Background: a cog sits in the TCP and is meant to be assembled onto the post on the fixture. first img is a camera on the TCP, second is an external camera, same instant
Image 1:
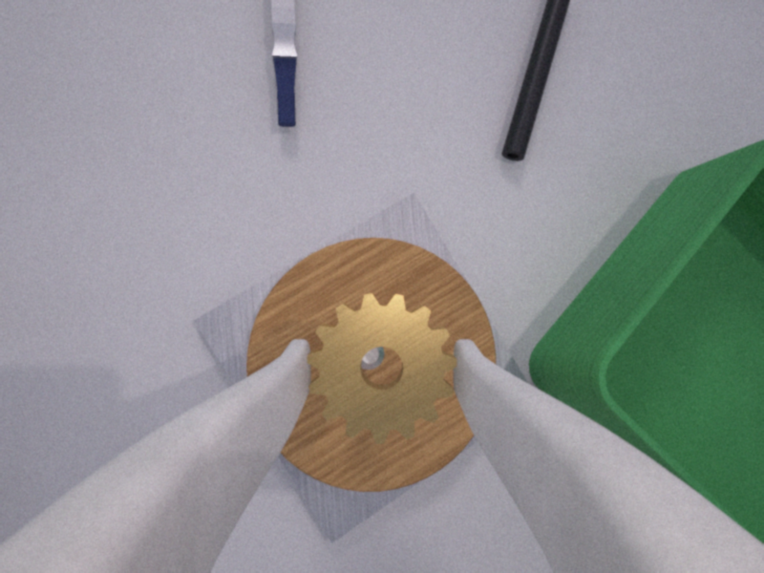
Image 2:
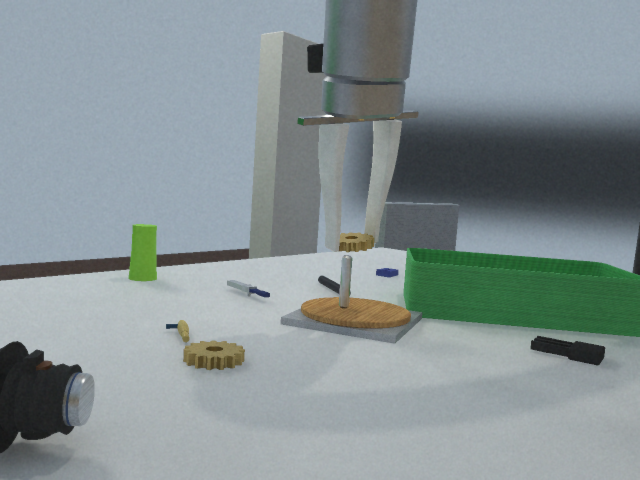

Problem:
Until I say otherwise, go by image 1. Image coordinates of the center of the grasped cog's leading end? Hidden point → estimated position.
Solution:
[381, 364]
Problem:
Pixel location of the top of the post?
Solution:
[369, 354]
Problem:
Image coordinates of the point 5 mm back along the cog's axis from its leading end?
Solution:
[381, 366]
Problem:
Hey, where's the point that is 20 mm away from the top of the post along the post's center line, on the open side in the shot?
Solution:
[380, 358]
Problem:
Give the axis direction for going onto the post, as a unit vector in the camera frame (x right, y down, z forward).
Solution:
[-0.16, 0.07, 0.98]
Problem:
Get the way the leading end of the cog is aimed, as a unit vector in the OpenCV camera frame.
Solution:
[0.00, 0.01, 1.00]
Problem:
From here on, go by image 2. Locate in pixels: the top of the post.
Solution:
[347, 255]
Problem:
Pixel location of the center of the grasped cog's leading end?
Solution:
[351, 246]
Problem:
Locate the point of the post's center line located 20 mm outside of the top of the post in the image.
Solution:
[348, 233]
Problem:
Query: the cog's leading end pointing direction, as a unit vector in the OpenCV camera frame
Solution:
[0.03, 0.97, 0.24]
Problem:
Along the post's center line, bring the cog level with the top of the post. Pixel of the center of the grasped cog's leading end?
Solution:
[350, 255]
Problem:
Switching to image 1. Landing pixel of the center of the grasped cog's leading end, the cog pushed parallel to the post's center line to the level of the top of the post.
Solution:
[377, 361]
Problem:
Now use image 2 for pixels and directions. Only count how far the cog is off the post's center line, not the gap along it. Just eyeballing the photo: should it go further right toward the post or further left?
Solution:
It should go further left.
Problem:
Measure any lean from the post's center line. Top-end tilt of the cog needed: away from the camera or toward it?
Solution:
The top end needs tilting 9° away from the camera.
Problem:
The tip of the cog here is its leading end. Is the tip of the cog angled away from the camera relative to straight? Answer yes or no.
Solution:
yes
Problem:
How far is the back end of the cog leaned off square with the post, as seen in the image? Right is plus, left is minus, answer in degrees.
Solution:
-5°
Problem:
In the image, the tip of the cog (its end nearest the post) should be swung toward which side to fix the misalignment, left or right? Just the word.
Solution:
left
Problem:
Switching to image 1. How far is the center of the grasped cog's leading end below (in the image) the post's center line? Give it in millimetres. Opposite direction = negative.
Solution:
2.4
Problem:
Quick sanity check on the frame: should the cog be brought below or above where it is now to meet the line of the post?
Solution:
Above
